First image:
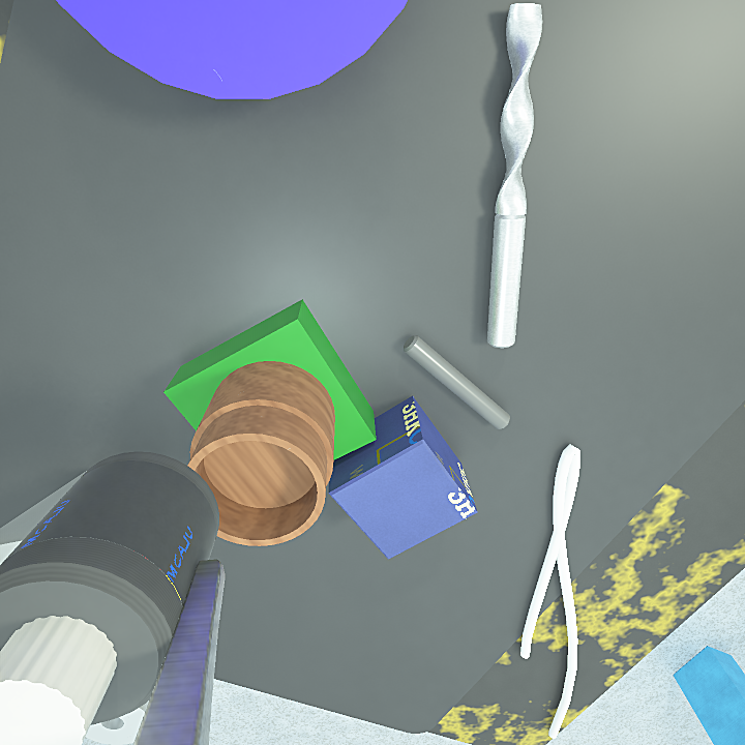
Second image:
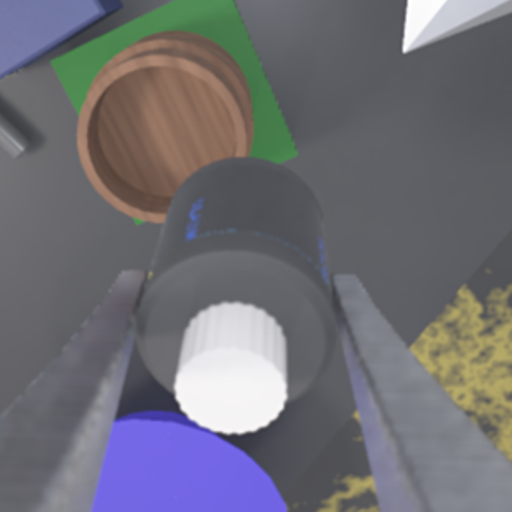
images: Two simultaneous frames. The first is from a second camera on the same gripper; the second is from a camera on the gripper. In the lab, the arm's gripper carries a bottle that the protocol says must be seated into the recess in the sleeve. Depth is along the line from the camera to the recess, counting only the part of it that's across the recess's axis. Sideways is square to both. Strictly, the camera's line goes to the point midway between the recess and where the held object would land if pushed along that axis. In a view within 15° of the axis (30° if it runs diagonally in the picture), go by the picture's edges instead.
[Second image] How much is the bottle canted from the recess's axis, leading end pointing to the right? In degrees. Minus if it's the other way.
1
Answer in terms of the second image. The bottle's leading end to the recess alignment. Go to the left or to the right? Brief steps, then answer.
Leading end at (244, 225), recess at (161, 143)
Gap along the axis ≈ 21.3 mm
Pushed straight in, it lands at (244, 197)
Its miss has a component of 91.2 px to the right
Scale that way ≈ 4.02 px/mm
Offset = 91.2 / 4.02 = 22.7 mm
Final answer: left
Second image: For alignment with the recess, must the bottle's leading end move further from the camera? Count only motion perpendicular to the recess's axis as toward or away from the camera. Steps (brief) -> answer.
The second image: leading end at (244, 225), recess at (161, 143)
The first image: leading end at (148, 512), recess at (254, 493)
Let g be the gap along the axis, d the offset away from the second image's camera, and s the offset to the right in the second image
s ≈ 22.7 mm
In the second image it looks 8.8 mm out along the axis: 0.25 g + 0.94 d - 0.25 s = 8.8
In the first image it looks 9.3 mm out along the axis: 0.64 g - 0.76 d + 0.13 s = 9.3
Solving: g = 21.4 mm, d = 9.7 mm
Final answer: no
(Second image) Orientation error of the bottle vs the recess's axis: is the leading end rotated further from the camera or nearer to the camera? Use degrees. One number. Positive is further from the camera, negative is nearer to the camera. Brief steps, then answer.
If it were straight, the bottle would be seen about 20° from end-on
It's seen about 28° from end-on
Its back end leans 28 - 20 = 8° further from the camera, so its leading end points nearer to the camera
Final answer: -8
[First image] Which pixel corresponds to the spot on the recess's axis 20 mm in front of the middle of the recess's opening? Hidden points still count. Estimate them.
(242, 542)
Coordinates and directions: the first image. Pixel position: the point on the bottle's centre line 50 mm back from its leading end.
(42, 692)
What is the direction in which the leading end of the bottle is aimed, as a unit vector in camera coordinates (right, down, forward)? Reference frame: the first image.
[-0.08, -0.31, 0.95]
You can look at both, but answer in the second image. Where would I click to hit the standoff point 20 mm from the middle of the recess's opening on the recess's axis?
(152, 164)
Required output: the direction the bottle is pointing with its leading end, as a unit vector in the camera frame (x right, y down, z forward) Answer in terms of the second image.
[0.06, -0.50, 0.86]
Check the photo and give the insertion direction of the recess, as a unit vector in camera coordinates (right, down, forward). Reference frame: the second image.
[0.02, -0.38, 0.92]
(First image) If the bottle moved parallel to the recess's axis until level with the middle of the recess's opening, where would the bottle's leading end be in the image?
(174, 461)
